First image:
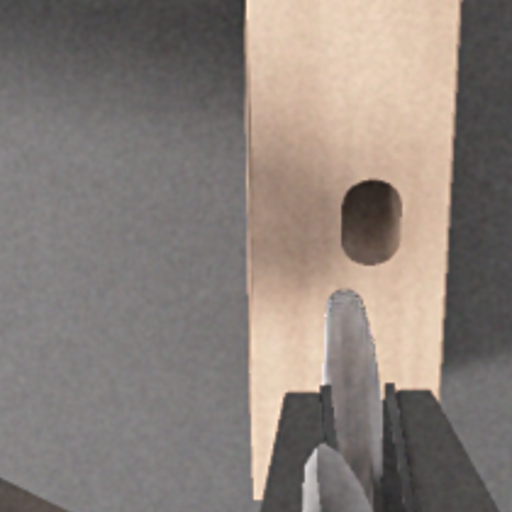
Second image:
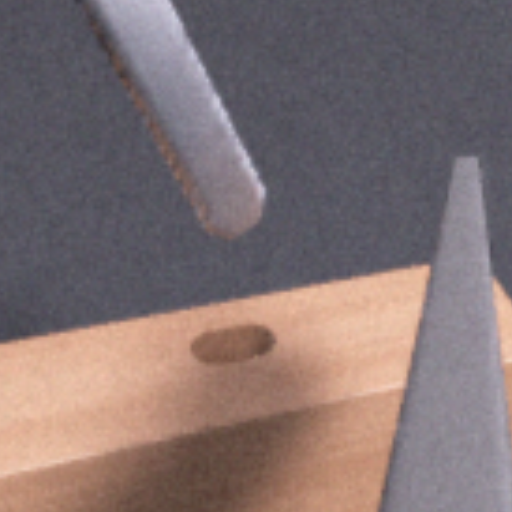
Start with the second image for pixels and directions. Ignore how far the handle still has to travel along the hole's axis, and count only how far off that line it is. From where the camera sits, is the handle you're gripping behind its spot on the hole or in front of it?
In front
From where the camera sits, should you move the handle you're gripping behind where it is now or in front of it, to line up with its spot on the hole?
Behind
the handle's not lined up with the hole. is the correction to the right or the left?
to the left
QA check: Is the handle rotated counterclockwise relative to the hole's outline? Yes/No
Yes
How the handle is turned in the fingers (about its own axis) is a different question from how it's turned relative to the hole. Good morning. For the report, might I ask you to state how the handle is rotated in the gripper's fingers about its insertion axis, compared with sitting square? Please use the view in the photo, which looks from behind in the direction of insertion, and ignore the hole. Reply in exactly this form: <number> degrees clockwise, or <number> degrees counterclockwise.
14 degrees counterclockwise
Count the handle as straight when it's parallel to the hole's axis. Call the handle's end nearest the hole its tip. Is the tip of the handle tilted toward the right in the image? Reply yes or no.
yes
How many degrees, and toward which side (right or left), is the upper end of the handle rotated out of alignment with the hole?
20° to the left
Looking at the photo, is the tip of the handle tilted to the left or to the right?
To the right.
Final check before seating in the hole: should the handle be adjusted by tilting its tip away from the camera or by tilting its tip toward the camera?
It should be adjusted by tilting its tip 9° toward the camera.
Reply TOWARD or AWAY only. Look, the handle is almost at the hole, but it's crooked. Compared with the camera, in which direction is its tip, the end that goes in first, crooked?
AWAY
